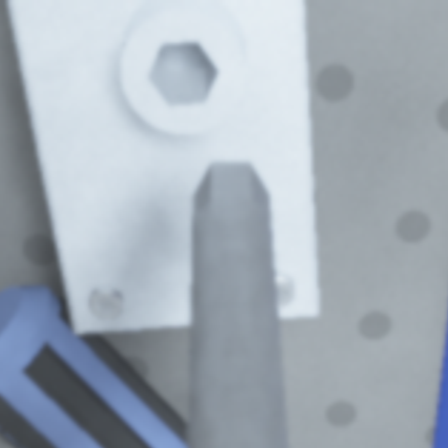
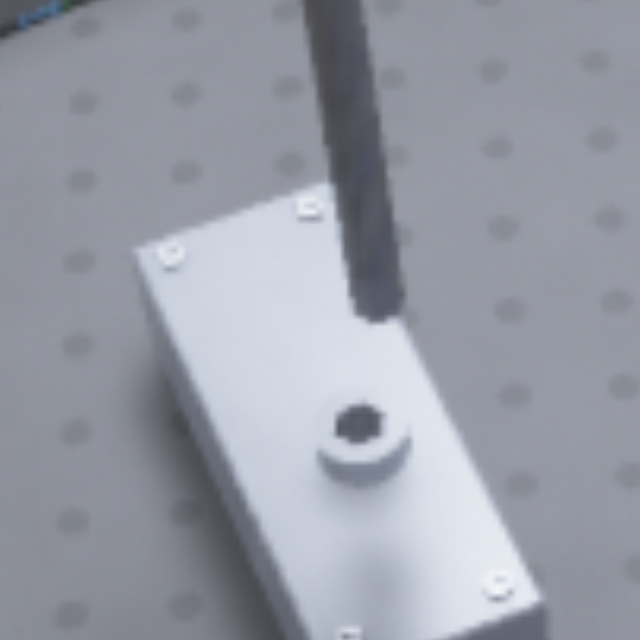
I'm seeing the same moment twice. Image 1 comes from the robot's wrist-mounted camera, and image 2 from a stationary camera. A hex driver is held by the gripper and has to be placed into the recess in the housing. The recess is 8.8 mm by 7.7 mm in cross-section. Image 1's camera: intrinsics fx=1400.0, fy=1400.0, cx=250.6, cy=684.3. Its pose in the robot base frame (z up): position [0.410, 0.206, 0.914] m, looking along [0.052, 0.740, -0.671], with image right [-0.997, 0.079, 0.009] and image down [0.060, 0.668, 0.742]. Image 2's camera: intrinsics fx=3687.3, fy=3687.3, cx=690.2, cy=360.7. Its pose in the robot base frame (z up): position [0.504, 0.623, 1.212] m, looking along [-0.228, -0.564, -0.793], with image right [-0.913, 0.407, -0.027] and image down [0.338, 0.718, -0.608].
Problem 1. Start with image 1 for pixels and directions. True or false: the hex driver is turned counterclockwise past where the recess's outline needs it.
False
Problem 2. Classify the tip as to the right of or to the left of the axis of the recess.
right
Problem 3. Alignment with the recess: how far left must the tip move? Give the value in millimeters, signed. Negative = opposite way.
+5.8
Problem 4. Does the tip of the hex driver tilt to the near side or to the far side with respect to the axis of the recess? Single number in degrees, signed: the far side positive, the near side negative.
+4.5
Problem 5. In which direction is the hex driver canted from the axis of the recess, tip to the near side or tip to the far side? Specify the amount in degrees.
4.5 degrees to the far side
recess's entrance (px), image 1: [183, 74]
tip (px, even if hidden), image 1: [231, 192]
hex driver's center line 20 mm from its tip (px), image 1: [233, 281]
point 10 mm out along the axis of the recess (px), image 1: [181, 113]
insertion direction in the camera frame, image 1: [-0.01, -0.74, 0.67]
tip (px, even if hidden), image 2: [379, 307]
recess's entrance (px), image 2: [359, 424]
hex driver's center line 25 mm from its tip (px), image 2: [361, 191]
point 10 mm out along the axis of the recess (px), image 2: [353, 385]
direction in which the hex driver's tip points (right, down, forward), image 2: [0.04, 0.67, 0.74]
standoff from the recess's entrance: 27.5 mm
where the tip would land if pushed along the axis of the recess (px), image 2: [395, 415]
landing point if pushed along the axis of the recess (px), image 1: [231, 77]
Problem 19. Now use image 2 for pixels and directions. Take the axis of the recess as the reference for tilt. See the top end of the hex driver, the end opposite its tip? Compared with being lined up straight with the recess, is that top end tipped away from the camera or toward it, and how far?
Away from the camera, 4.5 degrees.
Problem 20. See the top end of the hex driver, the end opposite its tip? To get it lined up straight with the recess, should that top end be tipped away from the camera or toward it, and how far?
Toward the camera, 4.5 degrees.
